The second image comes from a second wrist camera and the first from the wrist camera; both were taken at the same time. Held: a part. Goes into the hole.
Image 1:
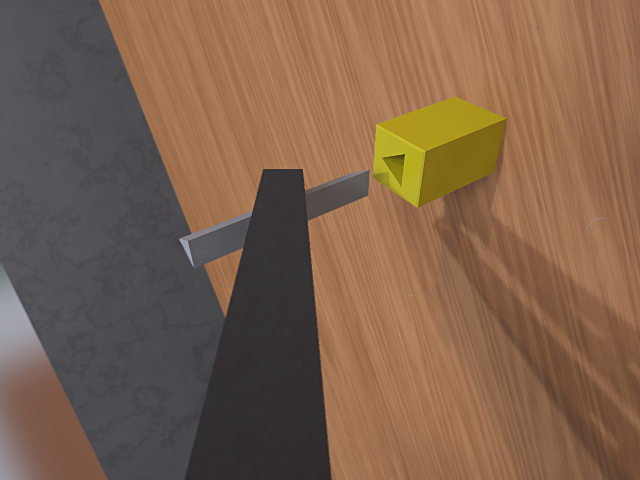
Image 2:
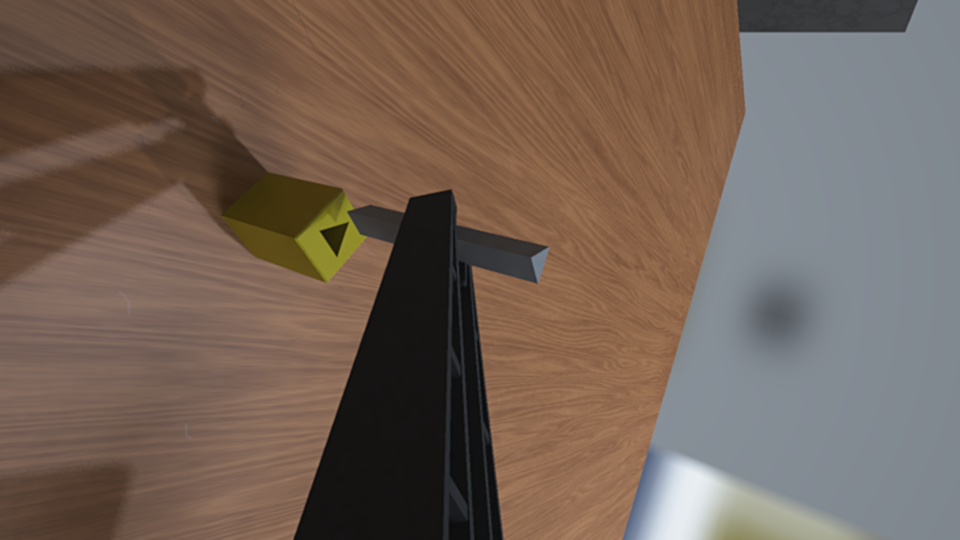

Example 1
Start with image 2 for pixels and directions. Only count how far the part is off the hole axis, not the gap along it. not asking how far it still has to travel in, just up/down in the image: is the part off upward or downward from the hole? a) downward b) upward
b
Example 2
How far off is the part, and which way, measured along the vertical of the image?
5.9 mm toward the top
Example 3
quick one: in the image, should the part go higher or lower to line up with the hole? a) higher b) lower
b
